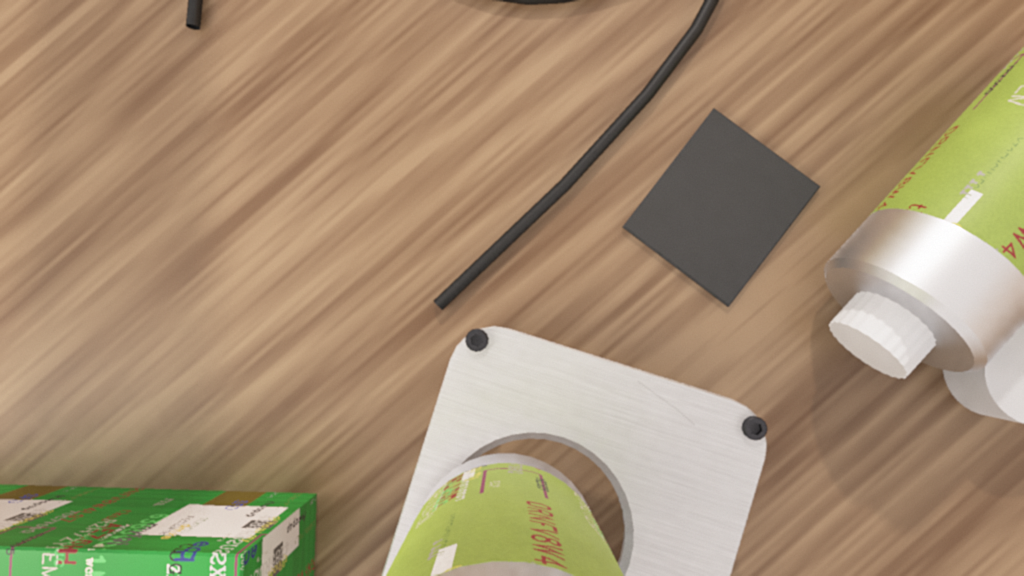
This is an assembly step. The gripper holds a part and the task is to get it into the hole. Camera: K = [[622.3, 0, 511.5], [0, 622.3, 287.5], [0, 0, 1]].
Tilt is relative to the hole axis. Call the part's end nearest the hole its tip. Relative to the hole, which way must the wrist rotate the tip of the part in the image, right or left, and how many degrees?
Right, 2 degrees
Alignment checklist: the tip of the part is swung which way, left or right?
left
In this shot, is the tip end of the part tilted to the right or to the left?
It's tilted to the left.
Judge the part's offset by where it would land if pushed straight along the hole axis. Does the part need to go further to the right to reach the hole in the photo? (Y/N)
Y
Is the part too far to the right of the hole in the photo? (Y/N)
N
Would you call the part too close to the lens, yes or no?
No
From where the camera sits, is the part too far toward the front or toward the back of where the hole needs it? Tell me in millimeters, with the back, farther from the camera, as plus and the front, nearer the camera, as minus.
+3 mm
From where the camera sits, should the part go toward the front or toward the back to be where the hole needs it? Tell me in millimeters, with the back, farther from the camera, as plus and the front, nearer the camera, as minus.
-3 mm
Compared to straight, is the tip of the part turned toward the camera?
No
